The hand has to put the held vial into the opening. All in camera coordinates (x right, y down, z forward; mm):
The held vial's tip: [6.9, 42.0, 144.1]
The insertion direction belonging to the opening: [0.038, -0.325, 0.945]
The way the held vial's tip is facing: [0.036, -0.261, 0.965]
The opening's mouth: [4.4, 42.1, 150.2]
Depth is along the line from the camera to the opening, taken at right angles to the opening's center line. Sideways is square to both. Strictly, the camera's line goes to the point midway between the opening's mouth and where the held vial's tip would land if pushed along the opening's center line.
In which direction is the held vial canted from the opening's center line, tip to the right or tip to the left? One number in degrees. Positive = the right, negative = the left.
0

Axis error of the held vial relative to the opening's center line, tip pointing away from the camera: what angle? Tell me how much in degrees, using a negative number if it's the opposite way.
4

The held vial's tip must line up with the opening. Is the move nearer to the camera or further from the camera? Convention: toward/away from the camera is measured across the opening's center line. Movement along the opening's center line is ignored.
Further

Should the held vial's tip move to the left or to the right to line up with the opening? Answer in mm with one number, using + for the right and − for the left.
-2.8
